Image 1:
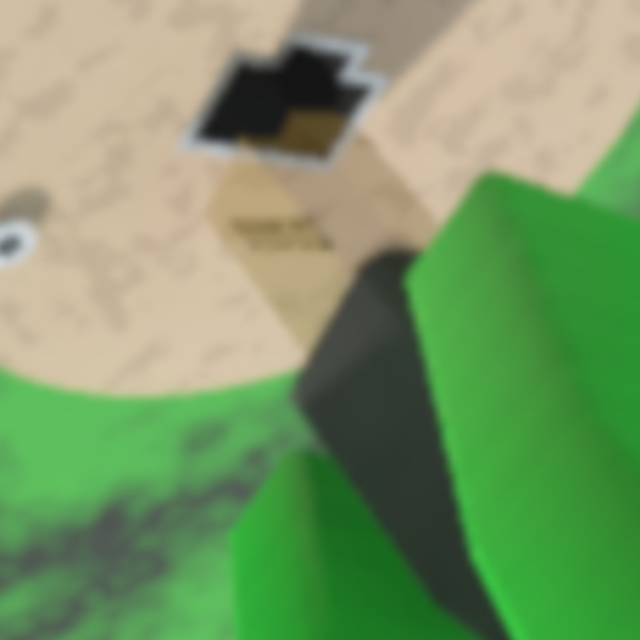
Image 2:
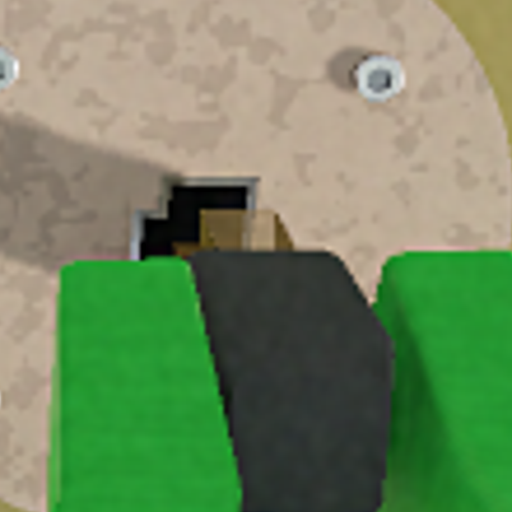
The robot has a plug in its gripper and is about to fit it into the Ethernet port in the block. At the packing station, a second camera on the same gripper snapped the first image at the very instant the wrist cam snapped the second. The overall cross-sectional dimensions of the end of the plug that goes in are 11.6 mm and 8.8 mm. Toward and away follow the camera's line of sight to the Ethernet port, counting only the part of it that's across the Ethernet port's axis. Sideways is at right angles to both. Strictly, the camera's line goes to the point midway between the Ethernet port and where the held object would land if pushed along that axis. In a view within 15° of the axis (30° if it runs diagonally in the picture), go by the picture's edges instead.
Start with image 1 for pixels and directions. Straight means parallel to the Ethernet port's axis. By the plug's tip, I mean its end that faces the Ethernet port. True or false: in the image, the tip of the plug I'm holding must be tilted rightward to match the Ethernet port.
True

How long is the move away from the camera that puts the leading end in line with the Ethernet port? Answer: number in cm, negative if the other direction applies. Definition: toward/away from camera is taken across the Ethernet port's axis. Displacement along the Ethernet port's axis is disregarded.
-0.1

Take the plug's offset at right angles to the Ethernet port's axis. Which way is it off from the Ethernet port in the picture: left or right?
Left

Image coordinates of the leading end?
[286, 176]

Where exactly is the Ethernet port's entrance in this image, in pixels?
[284, 112]

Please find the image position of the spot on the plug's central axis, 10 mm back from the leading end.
[361, 271]

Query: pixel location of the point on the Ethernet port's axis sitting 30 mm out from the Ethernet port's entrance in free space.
[483, 428]

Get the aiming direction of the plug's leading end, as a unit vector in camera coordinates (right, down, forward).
[-0.39, -0.67, 0.63]

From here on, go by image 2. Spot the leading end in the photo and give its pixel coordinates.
[235, 270]

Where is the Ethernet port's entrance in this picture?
[202, 246]

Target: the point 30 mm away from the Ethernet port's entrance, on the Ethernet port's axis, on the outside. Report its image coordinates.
[262, 395]

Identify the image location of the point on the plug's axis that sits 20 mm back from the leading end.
[267, 349]

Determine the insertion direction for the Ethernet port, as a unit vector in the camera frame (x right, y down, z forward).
[0.05, -0.40, 0.92]

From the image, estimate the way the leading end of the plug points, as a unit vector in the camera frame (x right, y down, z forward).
[0.10, -0.32, 0.94]

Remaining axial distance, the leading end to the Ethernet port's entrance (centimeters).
0.4 cm

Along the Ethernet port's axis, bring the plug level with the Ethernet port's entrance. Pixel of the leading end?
[227, 253]

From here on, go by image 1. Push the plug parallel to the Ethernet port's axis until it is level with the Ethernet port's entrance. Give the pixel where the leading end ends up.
[261, 137]

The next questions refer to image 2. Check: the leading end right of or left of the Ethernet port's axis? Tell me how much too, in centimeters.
0.2 cm right

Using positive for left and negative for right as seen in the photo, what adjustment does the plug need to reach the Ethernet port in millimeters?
+2 mm
